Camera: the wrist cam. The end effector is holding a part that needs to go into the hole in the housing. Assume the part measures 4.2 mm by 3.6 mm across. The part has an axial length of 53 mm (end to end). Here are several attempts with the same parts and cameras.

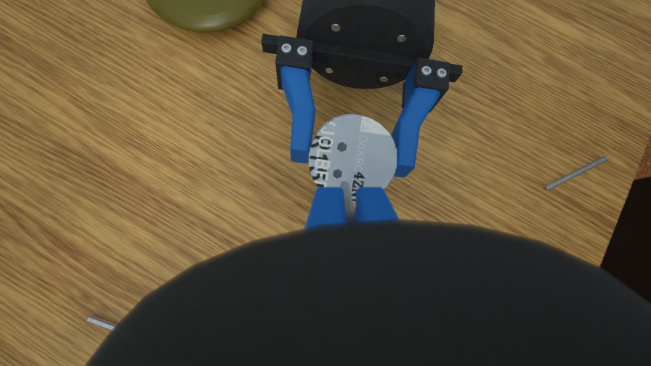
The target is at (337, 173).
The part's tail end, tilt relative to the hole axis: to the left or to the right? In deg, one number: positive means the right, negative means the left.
-1

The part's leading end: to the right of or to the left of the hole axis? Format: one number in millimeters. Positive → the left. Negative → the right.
-3

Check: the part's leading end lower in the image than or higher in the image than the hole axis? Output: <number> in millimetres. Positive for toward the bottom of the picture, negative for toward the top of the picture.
3
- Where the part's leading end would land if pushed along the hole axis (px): (343, 179)

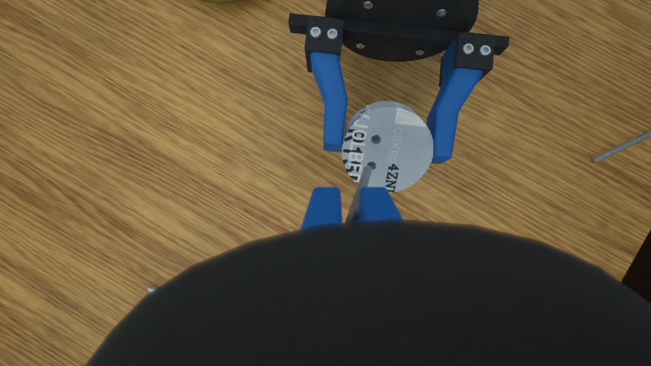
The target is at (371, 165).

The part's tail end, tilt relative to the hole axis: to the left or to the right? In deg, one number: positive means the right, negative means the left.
-10

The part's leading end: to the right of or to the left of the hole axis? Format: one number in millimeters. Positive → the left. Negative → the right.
2

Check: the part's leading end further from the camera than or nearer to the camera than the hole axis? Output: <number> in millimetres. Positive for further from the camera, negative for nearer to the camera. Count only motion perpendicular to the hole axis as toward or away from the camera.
-3
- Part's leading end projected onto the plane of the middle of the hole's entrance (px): (366, 159)

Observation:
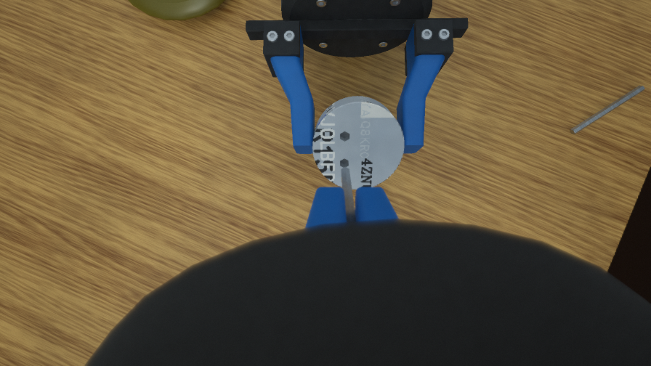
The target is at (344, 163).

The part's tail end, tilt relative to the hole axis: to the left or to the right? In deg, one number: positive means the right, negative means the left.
0

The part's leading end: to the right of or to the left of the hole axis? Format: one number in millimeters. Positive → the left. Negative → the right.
0

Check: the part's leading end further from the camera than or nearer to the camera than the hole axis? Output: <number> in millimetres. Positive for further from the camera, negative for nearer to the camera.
0
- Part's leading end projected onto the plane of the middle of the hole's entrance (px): (344, 163)

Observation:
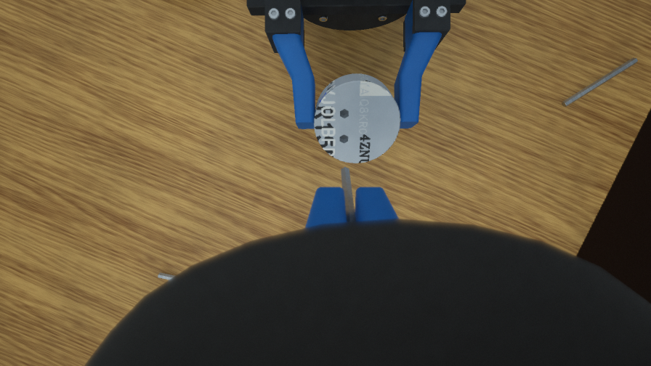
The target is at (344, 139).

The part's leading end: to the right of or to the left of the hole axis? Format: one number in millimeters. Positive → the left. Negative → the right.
1

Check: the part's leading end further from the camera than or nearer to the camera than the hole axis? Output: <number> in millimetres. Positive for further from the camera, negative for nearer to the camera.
5
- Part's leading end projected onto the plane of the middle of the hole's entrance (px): (343, 148)
